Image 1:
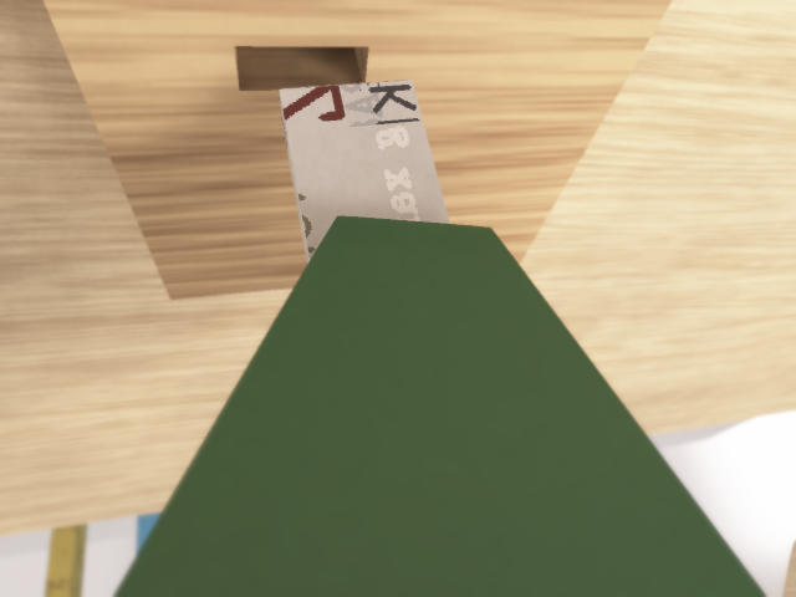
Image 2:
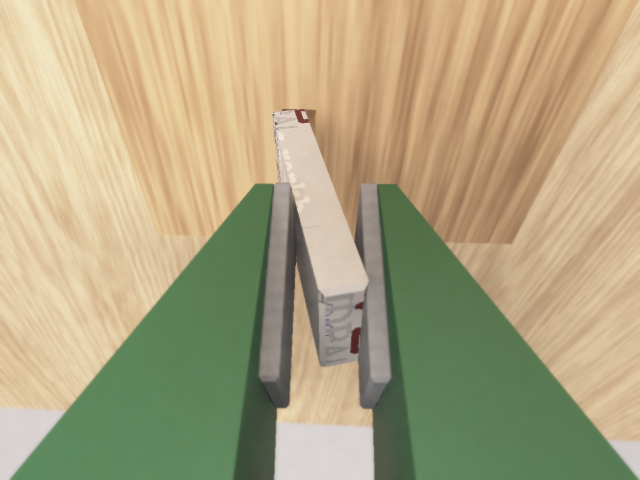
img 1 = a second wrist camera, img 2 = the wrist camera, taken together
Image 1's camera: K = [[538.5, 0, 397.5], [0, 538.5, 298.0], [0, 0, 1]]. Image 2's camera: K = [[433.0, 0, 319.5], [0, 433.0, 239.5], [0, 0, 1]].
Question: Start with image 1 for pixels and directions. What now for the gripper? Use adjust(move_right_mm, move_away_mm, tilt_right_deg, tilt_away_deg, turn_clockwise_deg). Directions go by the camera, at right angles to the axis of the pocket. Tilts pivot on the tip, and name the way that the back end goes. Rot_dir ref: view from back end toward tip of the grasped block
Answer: adjust(-4.8, 0.5, 0, -13, 2)

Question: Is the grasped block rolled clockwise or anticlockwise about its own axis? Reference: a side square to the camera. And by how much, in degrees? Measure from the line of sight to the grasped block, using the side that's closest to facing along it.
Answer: 12° clockwise
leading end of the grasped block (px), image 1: (345, 96)
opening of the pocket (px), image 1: (303, 69)
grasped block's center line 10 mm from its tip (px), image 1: (359, 160)
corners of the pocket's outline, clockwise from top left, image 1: (233, 46), (369, 46), (364, 89), (239, 90)
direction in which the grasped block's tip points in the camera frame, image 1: [-0.21, -0.93, 0.29]
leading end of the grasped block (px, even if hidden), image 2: (290, 148)
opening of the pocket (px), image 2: (299, 146)
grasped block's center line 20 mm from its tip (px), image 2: (308, 213)
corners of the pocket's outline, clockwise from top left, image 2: (281, 108), (315, 109), (314, 179), (284, 178)
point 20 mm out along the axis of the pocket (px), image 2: (294, 208)
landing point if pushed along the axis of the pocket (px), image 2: (292, 127)
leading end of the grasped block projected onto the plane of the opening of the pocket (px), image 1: (337, 60)

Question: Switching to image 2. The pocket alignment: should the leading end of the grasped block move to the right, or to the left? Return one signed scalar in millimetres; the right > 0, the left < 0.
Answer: 2
